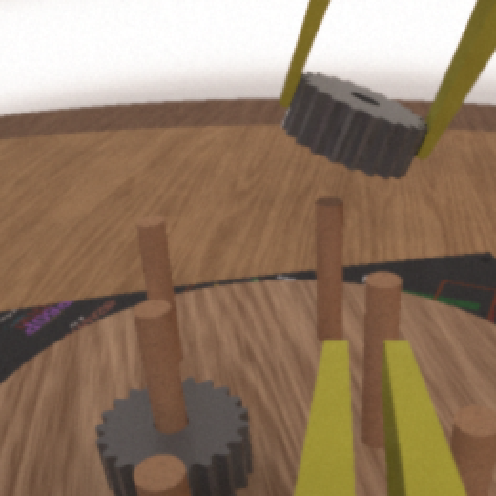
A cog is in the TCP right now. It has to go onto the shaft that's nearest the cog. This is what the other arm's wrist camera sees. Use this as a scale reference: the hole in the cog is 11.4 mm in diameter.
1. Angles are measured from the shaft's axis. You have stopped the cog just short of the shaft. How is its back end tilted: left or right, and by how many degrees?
Right, 22°
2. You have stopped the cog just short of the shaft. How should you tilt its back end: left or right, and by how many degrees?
Left, 22°
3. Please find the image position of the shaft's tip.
(329, 201)
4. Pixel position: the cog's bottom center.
(344, 147)
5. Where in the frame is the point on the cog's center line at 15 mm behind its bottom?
(359, 111)
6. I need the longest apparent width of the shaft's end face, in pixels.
28
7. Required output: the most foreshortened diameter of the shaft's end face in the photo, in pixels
10
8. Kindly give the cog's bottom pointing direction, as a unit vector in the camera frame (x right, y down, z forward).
[-0.37, 0.77, 0.53]
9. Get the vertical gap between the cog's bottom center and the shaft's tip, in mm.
22.4
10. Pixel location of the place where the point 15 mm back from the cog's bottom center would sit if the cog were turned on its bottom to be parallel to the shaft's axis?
(344, 108)
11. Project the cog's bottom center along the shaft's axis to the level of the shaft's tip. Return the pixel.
(344, 203)
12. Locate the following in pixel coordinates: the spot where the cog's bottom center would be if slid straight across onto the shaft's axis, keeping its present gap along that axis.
(328, 146)
